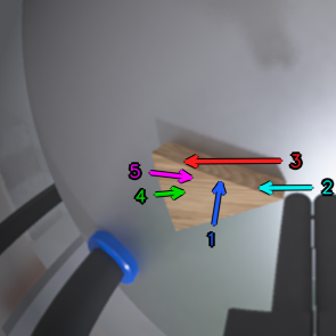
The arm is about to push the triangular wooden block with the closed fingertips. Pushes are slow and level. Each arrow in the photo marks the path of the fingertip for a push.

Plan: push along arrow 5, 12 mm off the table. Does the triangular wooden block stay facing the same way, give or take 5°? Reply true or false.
false
